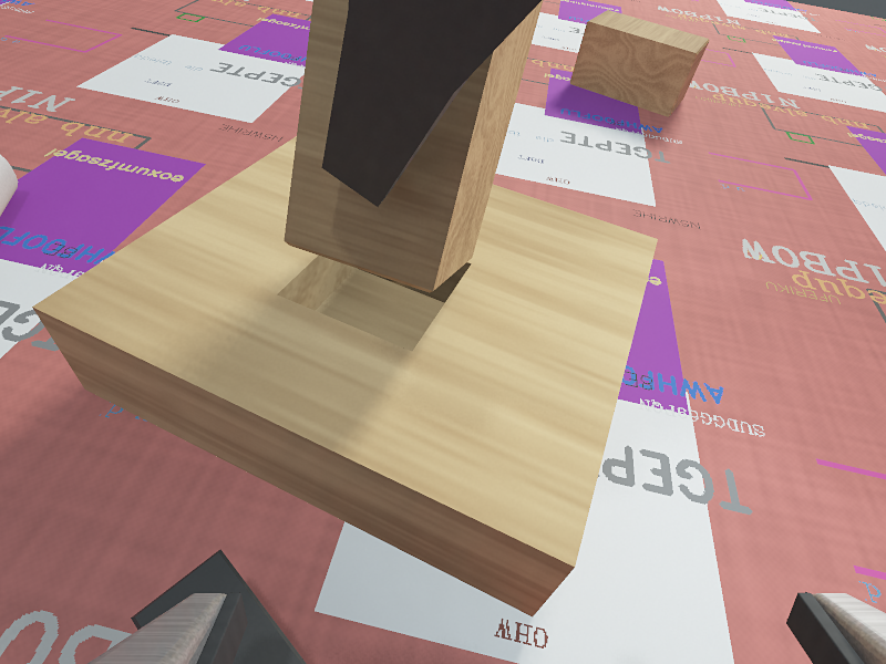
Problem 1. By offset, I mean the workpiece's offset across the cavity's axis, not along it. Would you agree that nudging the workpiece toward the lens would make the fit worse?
Yes
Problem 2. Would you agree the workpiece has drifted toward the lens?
Yes
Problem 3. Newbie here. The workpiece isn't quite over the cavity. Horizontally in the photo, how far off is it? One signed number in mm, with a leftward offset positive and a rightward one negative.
-2 mm
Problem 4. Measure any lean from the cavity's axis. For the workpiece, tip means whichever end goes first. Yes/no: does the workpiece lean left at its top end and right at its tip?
no
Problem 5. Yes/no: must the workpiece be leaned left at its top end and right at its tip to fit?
yes
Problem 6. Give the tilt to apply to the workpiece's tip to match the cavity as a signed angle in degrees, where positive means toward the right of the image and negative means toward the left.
+9°
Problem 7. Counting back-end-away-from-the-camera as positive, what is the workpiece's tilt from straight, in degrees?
22 degrees
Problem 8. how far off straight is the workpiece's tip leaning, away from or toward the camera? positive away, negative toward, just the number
-22°
